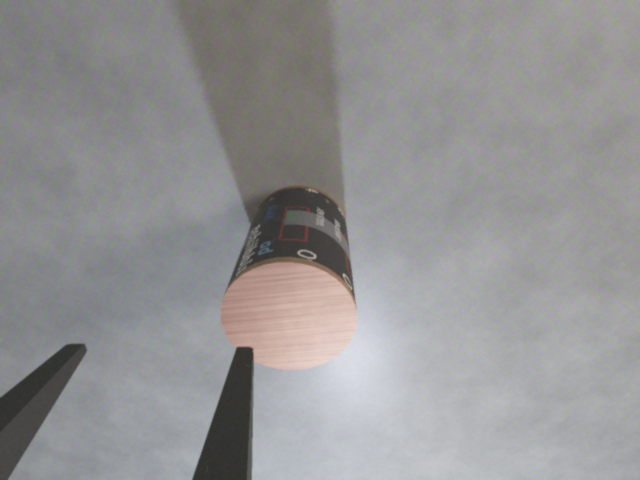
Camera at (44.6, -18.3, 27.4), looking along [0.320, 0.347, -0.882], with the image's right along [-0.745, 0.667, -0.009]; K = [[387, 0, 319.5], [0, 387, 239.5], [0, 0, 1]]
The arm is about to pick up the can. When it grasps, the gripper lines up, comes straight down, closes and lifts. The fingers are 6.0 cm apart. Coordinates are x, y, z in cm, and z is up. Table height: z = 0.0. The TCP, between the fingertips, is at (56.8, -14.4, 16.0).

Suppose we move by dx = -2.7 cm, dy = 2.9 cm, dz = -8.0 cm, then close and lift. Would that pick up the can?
No

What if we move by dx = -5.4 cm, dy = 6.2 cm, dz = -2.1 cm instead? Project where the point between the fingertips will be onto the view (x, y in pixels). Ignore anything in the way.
(360, 332)

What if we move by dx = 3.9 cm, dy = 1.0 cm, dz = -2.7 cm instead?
(149, 359)

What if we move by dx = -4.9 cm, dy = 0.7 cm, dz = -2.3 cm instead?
(267, 258)

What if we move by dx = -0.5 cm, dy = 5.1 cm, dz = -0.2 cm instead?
(263, 403)

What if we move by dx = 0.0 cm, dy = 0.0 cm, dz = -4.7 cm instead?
(196, 280)

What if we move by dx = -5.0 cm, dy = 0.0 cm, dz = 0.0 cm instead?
(247, 279)

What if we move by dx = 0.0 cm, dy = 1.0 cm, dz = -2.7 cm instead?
(199, 317)
